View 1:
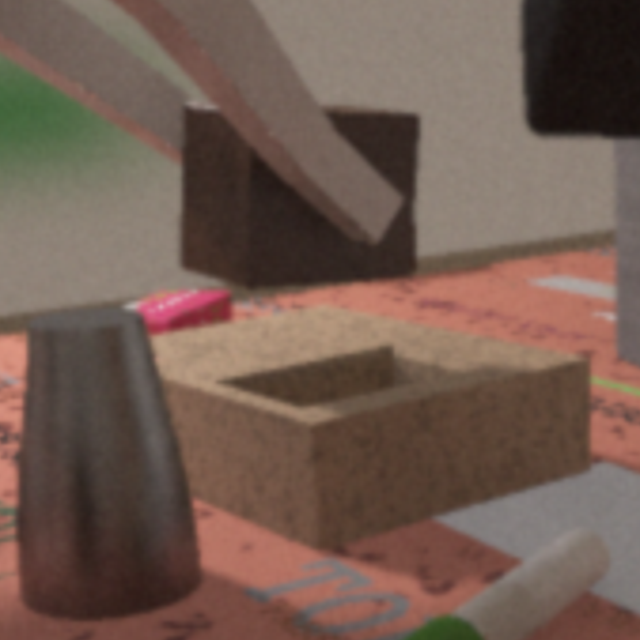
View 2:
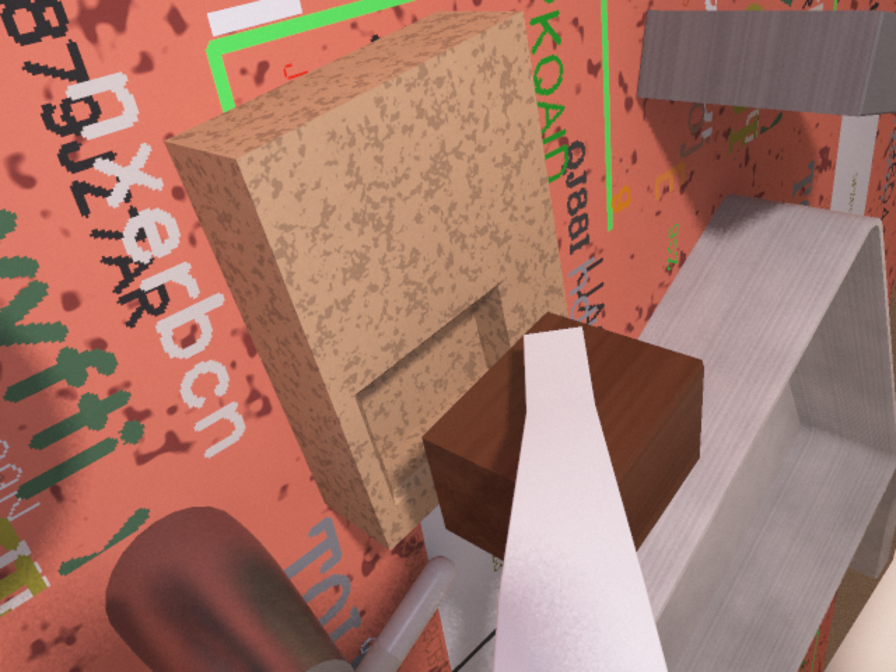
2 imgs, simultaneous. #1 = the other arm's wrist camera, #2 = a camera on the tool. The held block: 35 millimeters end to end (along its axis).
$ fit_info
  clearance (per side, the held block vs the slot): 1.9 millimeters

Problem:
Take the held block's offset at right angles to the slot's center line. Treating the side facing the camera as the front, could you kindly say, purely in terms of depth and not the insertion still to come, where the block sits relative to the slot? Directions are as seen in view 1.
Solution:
Behind it

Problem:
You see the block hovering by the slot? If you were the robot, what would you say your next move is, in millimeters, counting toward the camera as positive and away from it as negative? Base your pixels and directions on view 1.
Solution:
+2 mm

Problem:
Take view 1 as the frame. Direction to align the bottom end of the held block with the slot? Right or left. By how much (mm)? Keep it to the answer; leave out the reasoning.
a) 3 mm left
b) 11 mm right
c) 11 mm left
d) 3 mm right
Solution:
b

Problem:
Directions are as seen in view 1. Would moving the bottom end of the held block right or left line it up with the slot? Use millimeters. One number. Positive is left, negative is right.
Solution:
-11

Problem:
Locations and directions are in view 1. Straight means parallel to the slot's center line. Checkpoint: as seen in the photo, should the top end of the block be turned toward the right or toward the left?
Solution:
left

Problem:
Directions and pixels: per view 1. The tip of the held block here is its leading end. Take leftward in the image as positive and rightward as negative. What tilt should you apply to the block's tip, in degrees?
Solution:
-6°

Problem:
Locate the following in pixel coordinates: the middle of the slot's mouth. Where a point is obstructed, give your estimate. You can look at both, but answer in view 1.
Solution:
(352, 373)

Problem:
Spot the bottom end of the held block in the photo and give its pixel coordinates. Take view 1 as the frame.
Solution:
(295, 274)

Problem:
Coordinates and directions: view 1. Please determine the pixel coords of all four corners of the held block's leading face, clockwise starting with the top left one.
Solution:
(184, 270), (337, 261), (404, 279), (247, 289)

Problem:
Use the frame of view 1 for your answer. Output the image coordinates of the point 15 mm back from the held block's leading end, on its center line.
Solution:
(298, 203)

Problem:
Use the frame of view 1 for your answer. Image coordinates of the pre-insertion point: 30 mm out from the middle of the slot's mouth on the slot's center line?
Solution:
(344, 233)

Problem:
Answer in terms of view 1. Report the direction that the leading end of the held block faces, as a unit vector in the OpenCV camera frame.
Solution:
[-0.06, 0.97, 0.23]

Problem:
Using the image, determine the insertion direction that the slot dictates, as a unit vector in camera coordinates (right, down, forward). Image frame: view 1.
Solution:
[0.05, 0.97, 0.24]

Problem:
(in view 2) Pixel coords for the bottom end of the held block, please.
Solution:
(494, 416)

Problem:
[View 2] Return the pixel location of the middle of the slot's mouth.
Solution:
(452, 389)

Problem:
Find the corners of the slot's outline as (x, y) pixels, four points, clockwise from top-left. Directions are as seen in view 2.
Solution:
(364, 397), (504, 287), (523, 383), (399, 494)

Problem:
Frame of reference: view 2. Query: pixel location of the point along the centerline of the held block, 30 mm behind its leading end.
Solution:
(629, 473)

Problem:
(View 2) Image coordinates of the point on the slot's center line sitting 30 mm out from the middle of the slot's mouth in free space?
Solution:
(555, 437)

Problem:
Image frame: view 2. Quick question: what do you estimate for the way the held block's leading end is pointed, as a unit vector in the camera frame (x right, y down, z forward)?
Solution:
[-0.77, -0.28, 0.58]

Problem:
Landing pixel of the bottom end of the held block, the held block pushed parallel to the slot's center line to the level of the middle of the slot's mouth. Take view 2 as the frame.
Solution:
(422, 382)

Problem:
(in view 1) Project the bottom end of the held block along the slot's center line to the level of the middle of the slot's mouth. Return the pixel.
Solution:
(301, 374)

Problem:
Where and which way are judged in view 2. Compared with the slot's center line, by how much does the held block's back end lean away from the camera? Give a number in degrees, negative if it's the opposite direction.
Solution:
6

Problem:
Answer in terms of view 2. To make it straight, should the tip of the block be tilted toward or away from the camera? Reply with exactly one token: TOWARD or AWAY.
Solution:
AWAY
